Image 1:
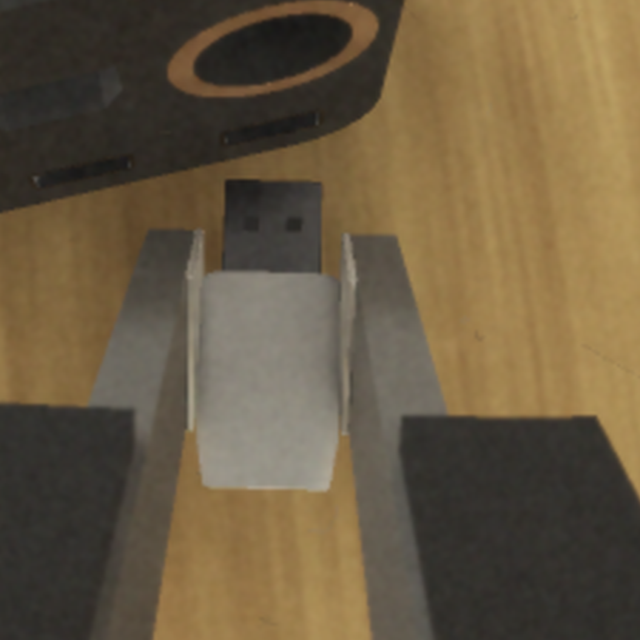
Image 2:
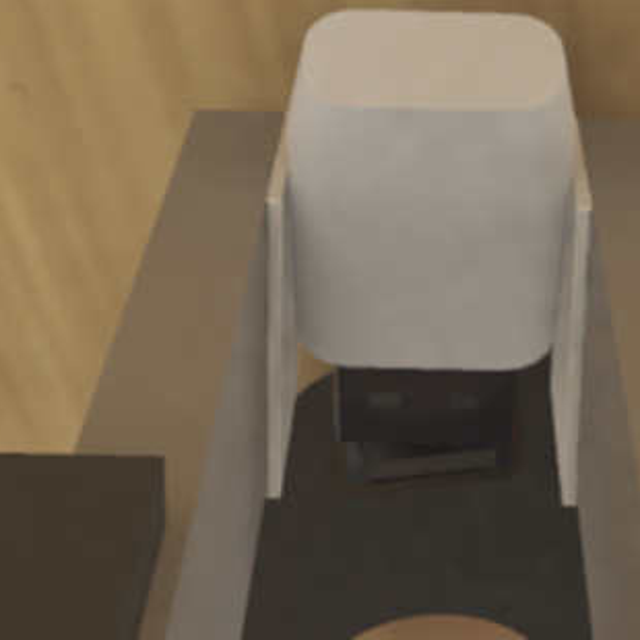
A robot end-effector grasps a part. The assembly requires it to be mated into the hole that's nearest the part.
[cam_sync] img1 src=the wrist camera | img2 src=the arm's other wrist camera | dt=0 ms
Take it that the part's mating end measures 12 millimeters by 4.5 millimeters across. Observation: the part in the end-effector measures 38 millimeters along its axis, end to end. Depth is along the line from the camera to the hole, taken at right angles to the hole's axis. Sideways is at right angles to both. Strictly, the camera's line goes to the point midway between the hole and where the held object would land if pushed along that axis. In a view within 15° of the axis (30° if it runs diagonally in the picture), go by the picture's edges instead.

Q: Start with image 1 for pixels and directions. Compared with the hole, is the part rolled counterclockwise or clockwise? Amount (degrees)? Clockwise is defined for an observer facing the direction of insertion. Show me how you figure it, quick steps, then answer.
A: Across its tip, its midline runs from (225, 183) to (321, 186)
Matched to the hole, that would run from (225, 183) to (321, 186)
So it's rolled about 0°
Answer: 0 degrees

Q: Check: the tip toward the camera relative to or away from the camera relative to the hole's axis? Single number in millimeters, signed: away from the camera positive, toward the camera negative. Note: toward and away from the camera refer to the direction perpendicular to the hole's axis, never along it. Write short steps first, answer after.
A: Image 1: tip at (273, 184), hole at (272, 128)
Image 2: tip at (423, 417), hole at (428, 448)
Let g be the gap along the axis, d the offset away from image 1's camera, and s the offset to the right in image 1
s ≈ -1.6 mm
In image 1 it looks 6.9 mm out along the axis: 0.95 g + 0.32 d = 6.9
In image 2 it looks 2.0 mm out along the axis: 0.56 g + 0.79 d + 0.26 s = 2.0
Solving: g = 8.2 mm, d = -2.7 mm
Answer: -2.7

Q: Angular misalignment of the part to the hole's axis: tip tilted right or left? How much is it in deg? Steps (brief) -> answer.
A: Tip at (273, 184)
30 mm back along its center line: (267, 425)
If it were straight, that would be at (332, 418)
The difference has a component of 65.1 px left
At about 8.35 px/mm, that's 65.1 / 8.35 = 7.8 mm
Its rear end leans asin(7.8 / 30) = 15° that way, so its tip points right
Answer: right, 15 degrees
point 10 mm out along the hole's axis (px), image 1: (290, 200)
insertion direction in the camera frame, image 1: [-0.24, -0.93, 0.26]
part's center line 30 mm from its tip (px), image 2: (431, 143)
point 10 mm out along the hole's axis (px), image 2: (393, 375)
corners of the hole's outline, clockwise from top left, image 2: (347, 428), (511, 408), (511, 468), (344, 487)
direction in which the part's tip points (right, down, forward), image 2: [-0.03, 0.67, 0.75]
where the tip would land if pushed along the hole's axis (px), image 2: (451, 476)
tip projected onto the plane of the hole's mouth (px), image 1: (258, 124)
